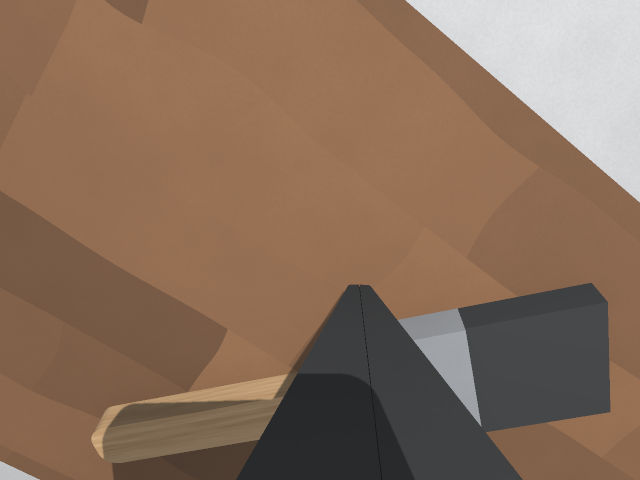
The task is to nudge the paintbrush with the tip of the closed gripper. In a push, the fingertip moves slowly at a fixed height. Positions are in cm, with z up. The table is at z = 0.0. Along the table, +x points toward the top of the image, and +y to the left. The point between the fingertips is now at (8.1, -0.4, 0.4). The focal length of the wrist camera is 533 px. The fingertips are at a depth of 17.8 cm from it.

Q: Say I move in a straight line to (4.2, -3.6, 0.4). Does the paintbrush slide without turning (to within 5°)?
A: No.

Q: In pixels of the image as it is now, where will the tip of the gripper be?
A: (442, 384)

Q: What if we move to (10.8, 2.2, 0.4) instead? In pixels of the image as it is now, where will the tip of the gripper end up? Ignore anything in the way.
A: (280, 216)

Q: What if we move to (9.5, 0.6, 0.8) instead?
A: (329, 260)
